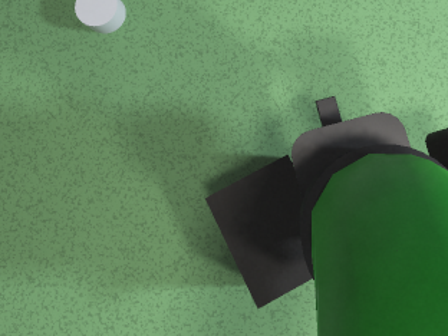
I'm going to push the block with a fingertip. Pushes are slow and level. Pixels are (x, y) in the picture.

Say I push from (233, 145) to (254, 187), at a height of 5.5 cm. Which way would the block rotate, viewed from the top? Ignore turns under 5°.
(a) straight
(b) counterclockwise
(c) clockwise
a
